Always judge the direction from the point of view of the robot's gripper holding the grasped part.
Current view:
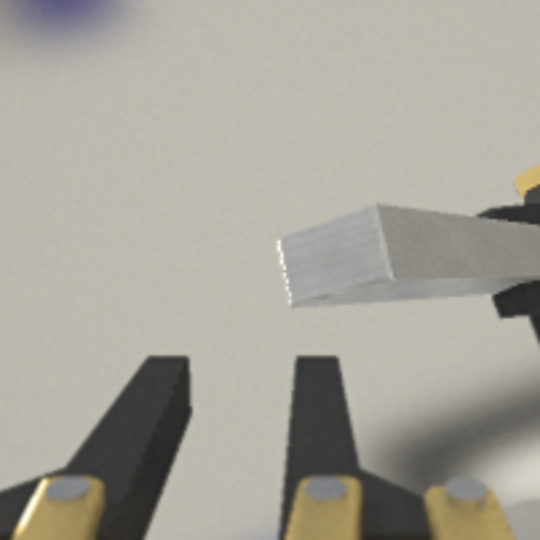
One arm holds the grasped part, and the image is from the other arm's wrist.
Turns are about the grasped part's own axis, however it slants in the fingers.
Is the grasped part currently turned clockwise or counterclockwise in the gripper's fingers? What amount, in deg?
Counterclockwise, 7 degrees
